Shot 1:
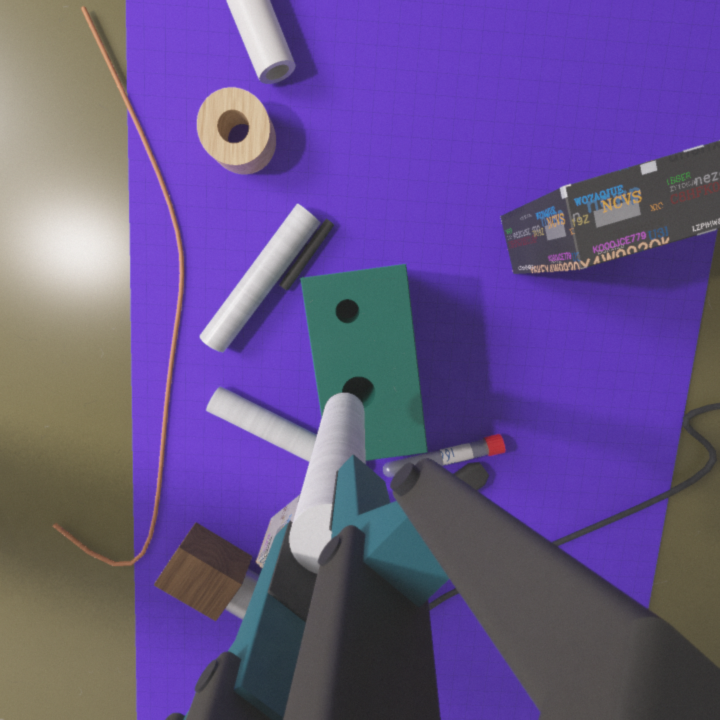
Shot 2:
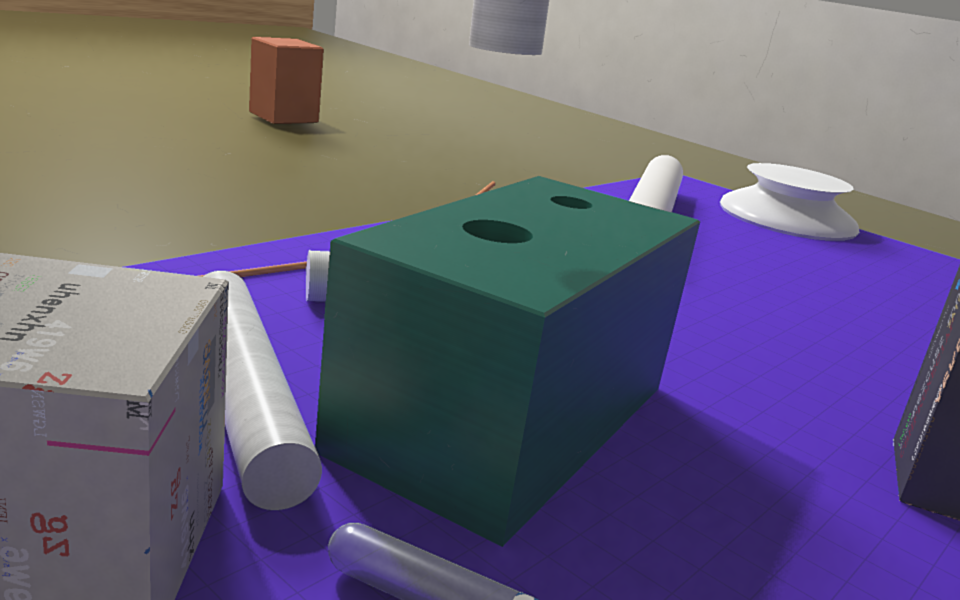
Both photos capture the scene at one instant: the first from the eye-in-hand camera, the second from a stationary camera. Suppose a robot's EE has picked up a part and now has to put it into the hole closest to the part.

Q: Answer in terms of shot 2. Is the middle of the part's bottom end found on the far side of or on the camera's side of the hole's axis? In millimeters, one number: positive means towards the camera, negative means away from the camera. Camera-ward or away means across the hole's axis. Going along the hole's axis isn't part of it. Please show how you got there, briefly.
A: Shot 2: tip at (505, 49), hole at (497, 231)
Shot 1: tip at (344, 412), hole at (358, 392)
Let g be the gap along the axis, d the offset away from shot 2's camera, and s the offset to the right in shot 2
s ≈ -4.4 mm
In shot 2 it looks 40.1 mm out along the axis: 0.95 g + 0.3 d = 40.1
In shot 1 it looks 7.6 mm out along the axis: 0.23 g - 0.83 d - 0.51 s = 7.6
Solving: g = 40.7 mm, d = 4.8 mm
Answer: -4.8

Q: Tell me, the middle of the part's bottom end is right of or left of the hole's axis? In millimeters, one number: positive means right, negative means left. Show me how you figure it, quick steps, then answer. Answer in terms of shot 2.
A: Tip at (505, 49), hole at (497, 231)
Gap along the axis ≈ 40.4 mm
Pushed straight in, it lands at (480, 222)
Its miss has a component of 18.6 px left
Scale that way ≈ 4.21 px/mm
Offset = 18.6 / 4.21 = 4.4 mm
Answer: -4.4

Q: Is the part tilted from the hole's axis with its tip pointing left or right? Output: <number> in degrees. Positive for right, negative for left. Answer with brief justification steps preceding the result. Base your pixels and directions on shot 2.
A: Tip at (505, 49)
10 mm back along its center line: (511, 1)
If it were straight, that would be at (512, 2)
The difference has a component of 1.1 px left
At about 4.59 px/mm, that's 1.1 / 4.59 = 0.2 mm
Its back end leans asin(0.2 / 10) = 1° that way, so its tip points right
Answer: +1
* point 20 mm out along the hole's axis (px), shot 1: (359, 402)
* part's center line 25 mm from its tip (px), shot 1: (341, 432)
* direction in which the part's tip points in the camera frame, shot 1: [0.00, -0.17, 0.98]
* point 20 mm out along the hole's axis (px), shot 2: (510, 147)
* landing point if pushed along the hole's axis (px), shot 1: (345, 390)

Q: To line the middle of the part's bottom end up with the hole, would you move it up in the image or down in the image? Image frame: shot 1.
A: down
